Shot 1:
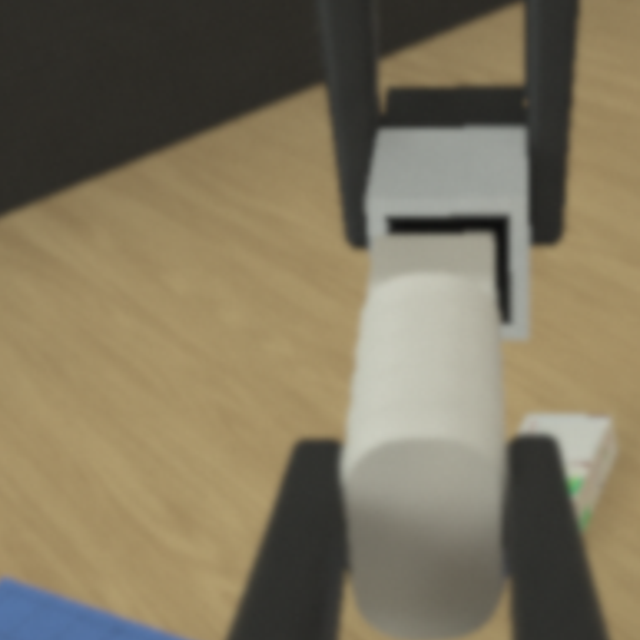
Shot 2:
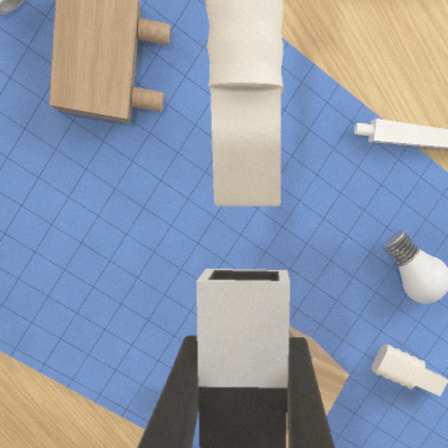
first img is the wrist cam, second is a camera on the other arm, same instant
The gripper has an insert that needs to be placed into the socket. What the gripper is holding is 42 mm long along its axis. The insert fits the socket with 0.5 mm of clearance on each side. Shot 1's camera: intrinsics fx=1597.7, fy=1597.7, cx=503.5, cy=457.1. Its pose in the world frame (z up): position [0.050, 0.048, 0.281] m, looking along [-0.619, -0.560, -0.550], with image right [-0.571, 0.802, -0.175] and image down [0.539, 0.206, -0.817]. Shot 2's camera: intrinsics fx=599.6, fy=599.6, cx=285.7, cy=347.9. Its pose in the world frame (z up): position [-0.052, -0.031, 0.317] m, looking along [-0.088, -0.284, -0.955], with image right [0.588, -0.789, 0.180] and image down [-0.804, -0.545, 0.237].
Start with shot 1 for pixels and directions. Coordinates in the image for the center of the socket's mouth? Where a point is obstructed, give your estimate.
x=450, y=271
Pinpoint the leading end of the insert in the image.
x=435, y=286
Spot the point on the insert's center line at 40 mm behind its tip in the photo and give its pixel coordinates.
x=426, y=525
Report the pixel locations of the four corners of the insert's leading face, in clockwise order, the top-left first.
x=378, y=236, x=489, y=234, x=491, y=335, x=383, y=336
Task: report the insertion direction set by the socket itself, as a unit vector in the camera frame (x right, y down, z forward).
[0.00, -0.54, 0.84]
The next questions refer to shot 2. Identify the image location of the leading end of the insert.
x=248, y=203
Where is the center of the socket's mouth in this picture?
x=245, y=275
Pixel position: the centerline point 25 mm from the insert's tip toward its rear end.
x=246, y=37
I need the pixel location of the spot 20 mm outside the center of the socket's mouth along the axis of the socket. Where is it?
x=245, y=158
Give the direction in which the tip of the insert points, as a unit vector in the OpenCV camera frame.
[0.00, 0.96, 0.30]
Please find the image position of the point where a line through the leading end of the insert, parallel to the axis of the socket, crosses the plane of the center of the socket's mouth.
x=248, y=279
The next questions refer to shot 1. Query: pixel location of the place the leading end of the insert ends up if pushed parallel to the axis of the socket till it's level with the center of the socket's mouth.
x=440, y=229
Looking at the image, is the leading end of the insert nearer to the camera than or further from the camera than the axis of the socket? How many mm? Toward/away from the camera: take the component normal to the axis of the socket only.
nearer, 4.5 mm
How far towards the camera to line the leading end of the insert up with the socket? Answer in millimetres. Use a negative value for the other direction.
-4.5
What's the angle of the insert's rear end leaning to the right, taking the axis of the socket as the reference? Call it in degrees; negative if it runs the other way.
1
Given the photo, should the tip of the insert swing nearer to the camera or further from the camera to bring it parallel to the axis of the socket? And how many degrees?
nearer, 2 deg
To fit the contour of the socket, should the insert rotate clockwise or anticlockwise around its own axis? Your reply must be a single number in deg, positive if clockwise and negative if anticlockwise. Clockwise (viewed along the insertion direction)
-1
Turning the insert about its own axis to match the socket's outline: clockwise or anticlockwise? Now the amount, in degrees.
anticlockwise, 1 deg
